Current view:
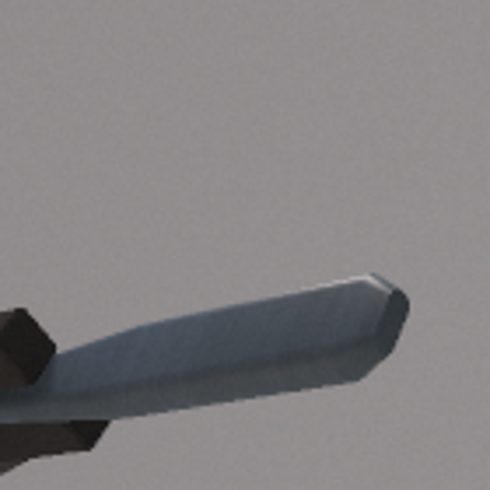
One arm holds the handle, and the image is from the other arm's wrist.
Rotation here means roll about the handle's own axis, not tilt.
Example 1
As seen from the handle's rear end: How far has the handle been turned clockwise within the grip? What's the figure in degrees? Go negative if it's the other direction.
9

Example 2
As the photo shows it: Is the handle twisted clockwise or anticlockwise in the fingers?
anticlockwise
